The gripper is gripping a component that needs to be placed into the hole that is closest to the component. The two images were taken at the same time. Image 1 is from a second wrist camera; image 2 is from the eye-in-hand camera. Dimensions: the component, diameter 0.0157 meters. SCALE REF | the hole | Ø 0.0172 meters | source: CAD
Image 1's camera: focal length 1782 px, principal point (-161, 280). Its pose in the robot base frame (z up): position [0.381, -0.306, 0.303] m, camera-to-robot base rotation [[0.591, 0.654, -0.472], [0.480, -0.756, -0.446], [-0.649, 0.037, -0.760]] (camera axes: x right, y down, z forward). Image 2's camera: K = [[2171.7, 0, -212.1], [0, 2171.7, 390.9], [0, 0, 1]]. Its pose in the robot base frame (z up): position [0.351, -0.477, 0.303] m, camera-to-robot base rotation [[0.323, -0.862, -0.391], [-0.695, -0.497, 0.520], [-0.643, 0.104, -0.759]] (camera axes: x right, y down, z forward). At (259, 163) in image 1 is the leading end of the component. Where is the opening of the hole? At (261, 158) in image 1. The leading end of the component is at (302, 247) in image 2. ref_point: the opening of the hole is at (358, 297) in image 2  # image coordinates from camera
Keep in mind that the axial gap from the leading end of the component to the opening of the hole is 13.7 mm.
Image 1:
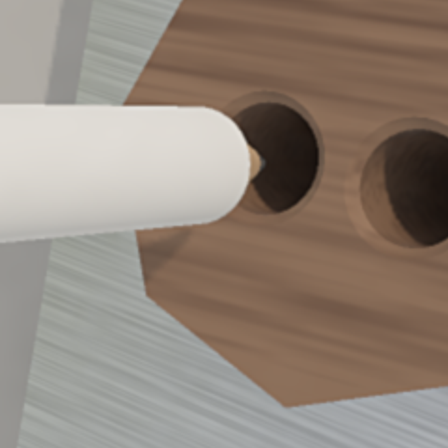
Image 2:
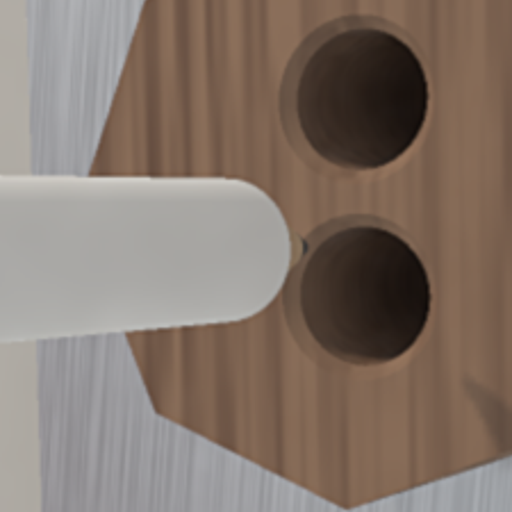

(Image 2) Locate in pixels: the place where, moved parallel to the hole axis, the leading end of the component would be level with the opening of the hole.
(354, 241)
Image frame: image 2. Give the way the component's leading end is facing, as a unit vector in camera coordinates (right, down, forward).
[0.62, -0.07, 0.78]
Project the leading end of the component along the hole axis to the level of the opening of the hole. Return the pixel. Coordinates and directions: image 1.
(303, 164)
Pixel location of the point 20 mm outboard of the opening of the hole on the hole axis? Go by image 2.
(281, 309)
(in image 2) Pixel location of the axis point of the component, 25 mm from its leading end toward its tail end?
(200, 251)
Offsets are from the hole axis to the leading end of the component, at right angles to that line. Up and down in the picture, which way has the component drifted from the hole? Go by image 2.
Up
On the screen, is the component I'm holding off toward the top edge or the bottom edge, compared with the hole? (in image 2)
top
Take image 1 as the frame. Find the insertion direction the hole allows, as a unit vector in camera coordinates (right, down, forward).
[0.65, -0.04, 0.76]
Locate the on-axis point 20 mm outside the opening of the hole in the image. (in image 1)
(196, 156)
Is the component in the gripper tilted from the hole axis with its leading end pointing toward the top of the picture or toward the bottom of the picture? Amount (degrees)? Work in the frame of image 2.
Down, 2°
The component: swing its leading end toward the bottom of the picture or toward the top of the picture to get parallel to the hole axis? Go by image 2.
Up
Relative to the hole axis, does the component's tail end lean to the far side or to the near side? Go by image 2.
Near side
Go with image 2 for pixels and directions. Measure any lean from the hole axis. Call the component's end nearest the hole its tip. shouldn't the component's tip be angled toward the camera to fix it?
yes
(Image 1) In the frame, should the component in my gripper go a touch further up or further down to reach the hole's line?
up
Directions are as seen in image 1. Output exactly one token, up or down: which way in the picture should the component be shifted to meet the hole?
up
